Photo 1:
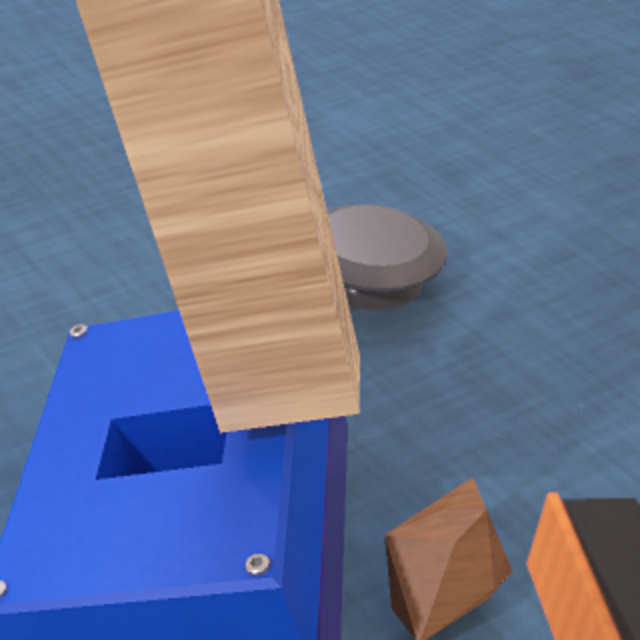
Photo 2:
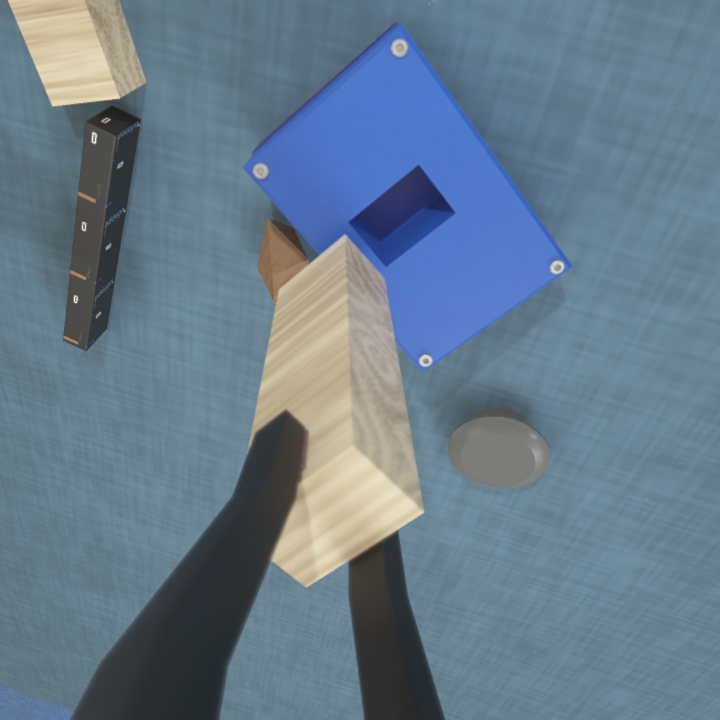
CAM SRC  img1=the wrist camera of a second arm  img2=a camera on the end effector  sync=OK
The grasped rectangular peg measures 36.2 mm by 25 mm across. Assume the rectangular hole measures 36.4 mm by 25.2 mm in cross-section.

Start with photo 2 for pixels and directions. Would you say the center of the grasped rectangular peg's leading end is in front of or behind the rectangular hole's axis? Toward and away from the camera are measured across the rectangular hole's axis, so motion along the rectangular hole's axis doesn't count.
Behind
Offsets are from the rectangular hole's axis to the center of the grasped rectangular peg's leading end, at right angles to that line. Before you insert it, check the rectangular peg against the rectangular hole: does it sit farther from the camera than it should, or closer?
Farther
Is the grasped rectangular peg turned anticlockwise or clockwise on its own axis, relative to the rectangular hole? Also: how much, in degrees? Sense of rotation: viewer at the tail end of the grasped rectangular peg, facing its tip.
Anticlockwise, 1°
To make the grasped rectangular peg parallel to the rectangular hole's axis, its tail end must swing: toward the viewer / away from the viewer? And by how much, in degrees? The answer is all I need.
Toward, 3°
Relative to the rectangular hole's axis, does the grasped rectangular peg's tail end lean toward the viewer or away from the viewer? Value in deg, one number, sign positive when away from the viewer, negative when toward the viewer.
3
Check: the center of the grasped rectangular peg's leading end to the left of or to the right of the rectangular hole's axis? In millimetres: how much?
Left, 30.7 mm
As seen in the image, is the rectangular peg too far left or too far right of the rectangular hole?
Too far left
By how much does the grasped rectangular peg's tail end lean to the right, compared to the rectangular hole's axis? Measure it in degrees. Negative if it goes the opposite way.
1
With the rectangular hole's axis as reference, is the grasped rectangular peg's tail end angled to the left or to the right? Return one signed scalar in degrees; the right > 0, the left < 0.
1
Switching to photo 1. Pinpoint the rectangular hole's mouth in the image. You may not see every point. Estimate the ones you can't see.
[164, 440]
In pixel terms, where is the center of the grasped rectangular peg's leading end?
[291, 393]
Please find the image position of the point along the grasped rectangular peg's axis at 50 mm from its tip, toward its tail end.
[245, 230]
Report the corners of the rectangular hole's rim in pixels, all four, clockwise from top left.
[111, 419], [231, 401], [222, 463], [95, 480]
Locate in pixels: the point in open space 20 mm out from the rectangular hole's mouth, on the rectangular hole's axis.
[141, 386]
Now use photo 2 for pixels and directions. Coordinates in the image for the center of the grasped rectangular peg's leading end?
[331, 283]
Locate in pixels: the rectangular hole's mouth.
[401, 217]
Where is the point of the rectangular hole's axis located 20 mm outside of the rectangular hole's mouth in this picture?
[405, 231]
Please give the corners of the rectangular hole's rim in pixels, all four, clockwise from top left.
[347, 222], [418, 164], [456, 213], [385, 267]
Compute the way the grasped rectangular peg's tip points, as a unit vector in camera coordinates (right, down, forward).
[-0.02, -0.48, 0.87]
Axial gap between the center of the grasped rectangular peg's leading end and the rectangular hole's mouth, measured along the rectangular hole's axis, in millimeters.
9.2 mm
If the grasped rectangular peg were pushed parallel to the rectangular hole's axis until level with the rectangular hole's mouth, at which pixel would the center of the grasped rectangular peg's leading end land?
[332, 276]
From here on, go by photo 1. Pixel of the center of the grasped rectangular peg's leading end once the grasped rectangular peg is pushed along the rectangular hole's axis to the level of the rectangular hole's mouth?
[299, 419]
